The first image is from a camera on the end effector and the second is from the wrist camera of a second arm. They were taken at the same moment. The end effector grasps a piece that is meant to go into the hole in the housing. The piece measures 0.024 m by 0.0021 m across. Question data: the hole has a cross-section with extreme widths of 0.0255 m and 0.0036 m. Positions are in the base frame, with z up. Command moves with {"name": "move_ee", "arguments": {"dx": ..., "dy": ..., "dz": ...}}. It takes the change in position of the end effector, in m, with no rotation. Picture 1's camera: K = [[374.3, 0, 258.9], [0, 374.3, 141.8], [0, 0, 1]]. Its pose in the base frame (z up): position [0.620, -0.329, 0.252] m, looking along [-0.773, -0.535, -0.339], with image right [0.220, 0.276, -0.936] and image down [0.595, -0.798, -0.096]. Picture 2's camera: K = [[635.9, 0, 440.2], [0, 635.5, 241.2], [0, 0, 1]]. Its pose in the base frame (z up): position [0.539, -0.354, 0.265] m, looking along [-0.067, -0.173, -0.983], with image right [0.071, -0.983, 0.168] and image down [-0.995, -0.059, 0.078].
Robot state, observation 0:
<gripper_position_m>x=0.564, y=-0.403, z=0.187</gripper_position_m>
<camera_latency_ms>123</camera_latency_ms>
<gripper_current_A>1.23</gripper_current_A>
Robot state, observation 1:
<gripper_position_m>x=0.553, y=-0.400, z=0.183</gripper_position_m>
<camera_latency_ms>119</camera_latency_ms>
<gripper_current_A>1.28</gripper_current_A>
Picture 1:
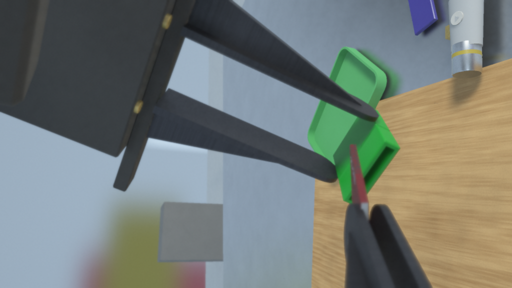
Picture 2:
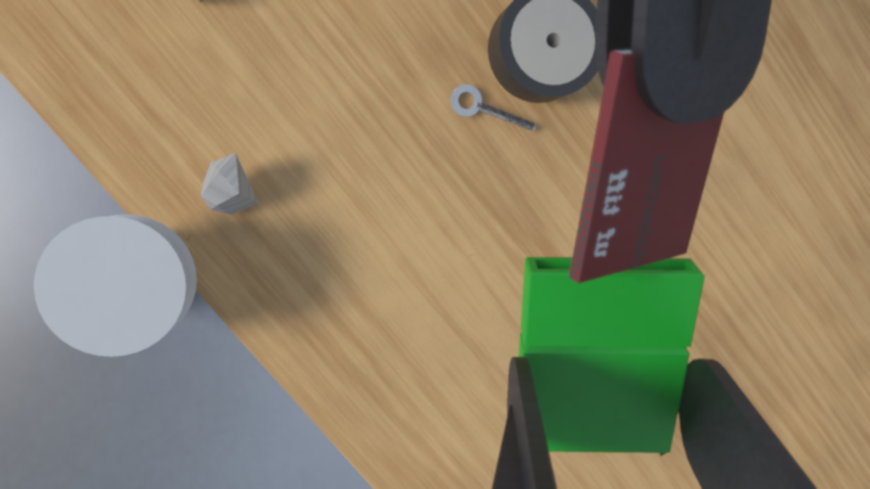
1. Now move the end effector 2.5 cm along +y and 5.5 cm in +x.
{"name": "move_ee", "arguments": {"dx": 0.055, "dy": 0.025, "dz": 0.000}}
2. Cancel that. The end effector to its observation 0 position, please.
{"name": "move_ee", "arguments": {"dx": 0.011, "dy": -0.003, "dz": 0.004}}
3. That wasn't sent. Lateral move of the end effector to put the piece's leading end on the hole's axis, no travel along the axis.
{"name": "move_ee", "arguments": {"dx": 0.003, "dy": -0.001, "dz": -0.007}}
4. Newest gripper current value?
1.28 A
